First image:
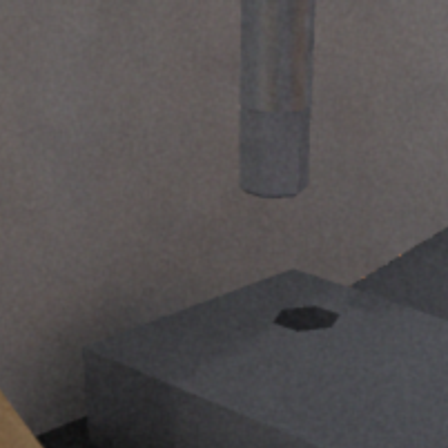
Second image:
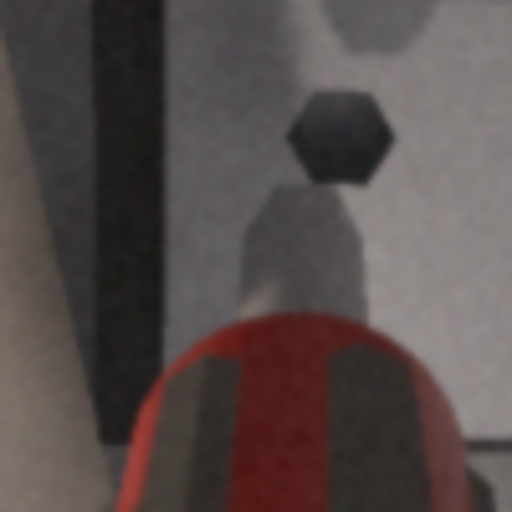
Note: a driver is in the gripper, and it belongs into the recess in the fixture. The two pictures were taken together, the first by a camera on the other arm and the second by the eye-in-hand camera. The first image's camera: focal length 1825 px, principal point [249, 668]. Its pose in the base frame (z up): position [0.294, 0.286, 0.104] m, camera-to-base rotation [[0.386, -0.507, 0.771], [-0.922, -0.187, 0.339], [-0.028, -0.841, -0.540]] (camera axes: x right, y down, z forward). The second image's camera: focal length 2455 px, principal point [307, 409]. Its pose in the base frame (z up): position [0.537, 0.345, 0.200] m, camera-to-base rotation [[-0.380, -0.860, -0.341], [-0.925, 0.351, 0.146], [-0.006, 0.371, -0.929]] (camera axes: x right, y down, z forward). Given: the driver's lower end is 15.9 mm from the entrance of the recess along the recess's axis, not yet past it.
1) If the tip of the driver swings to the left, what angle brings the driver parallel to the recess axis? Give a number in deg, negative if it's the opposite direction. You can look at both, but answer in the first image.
-3

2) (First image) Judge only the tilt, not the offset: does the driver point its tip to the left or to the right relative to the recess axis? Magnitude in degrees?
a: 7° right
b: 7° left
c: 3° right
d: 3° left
d

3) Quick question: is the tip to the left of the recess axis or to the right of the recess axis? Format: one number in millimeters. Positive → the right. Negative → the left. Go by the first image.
-3.7

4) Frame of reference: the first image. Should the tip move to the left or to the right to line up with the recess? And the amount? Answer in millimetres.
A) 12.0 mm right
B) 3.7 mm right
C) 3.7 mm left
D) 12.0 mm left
B
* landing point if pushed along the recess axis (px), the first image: [276, 318]
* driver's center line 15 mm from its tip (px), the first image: [276, 58]

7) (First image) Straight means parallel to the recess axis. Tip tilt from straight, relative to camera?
2° toward the camera.

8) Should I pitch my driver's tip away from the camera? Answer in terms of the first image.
Yes.
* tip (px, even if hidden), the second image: [303, 232]
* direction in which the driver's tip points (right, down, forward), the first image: [-0.02, 0.86, 0.50]
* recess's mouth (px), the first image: [306, 318]
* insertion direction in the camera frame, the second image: [0.01, -0.37, 0.93]
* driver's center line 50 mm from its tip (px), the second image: [298, 472]
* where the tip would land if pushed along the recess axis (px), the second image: [305, 169]
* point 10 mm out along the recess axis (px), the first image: [305, 238]
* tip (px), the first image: [273, 190]
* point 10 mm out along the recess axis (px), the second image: [342, 175]
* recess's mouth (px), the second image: [341, 138]

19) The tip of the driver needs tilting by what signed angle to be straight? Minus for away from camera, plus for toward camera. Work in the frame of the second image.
+4°

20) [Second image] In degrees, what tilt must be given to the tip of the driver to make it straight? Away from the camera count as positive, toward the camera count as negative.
-4°
